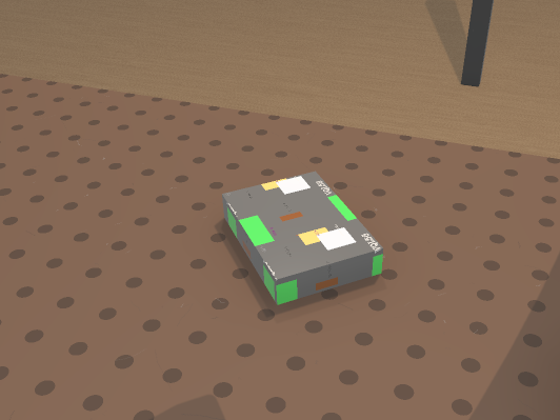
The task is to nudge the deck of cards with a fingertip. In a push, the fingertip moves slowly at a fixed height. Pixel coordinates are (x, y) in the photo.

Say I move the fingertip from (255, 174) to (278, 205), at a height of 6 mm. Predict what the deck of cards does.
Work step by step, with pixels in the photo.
In the photo, it goes mostly down.
The center of mass is at (298, 231).
The push's line passes through the center of mass.
Pushing down, through the center of mass, slides it with almost no turn.
Answer: It slides along with almost no turn.
